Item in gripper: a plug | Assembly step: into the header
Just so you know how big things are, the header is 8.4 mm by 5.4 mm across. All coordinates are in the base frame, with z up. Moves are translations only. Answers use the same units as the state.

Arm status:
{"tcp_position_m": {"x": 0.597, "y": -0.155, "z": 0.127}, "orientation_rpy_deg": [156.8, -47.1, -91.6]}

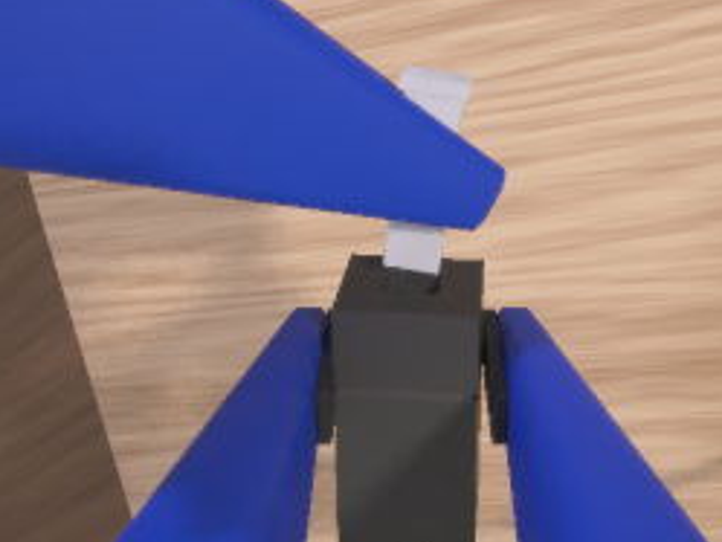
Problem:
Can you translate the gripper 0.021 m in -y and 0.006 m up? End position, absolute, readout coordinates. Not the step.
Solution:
{"x": 0.597, "y": -0.176, "z": 0.133}
